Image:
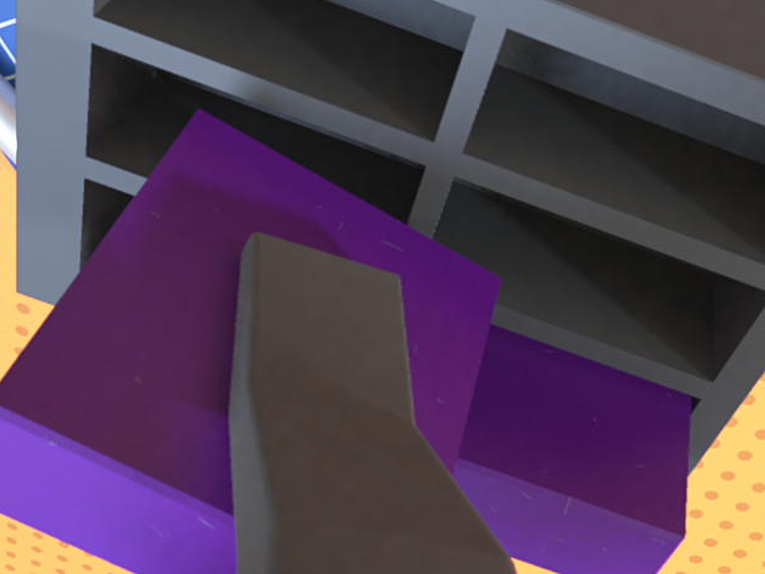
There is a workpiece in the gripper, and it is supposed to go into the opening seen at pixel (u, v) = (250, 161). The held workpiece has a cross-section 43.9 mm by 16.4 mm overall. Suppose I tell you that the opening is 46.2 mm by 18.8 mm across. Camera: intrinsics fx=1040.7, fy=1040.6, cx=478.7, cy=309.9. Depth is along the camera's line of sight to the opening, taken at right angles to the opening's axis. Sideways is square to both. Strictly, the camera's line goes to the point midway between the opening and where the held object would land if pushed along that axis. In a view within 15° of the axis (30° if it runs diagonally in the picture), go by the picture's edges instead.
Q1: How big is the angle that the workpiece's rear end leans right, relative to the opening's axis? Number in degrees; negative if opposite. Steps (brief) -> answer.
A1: Leading end at (331, 234)
50 mm back along its center line: (189, 540)
If it were straight, that would be at (184, 535)
The difference has a component of 7.0 px right
At about 10.33 px/mm, that's 7.0 / 10.33 = 0.7 mm
Its rear end leans asin(0.7 / 50) = 1° that way, so its leading end points left
So: 1
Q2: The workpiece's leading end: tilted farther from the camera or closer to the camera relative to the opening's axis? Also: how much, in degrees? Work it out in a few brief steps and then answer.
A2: Leading end at (331, 234)
50 mm back along its center line: (189, 540)
If it were straight, that would be at (184, 535)
The difference has a component of 2.4 px farther from the camera
At about 5.71 px/mm, that's 2.4 / 5.71 = 0.4 mm
Its rear end leans asin(0.4 / 50) = 0° that way
So: 0°
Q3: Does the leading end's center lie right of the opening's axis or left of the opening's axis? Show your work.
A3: Leading end at (331, 234), opening at (250, 161)
Gap along the axis ≈ 7.7 mm
Pushed straight in, it lands at (347, 202)
Its miss has a component of 104.8 px right
Scale that way ≈ 7.4 px/mm
Offset = 104.8 / 7.4 = 14.2 mm
So: right
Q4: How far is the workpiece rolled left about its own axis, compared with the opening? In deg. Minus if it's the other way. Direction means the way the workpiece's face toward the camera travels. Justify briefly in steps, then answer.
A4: Across its leading end, its midline runs from (185, 154) to (468, 309)
Matched to the opening, that would run from (178, 180) to (481, 287)
So it's rolled about 13° right
So: -13
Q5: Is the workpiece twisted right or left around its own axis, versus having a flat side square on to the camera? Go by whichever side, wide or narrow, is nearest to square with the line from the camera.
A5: right
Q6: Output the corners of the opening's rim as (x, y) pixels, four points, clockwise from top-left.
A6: (91, 42), (426, 165), (392, 267), (85, 156)
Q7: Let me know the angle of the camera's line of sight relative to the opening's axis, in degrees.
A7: 39
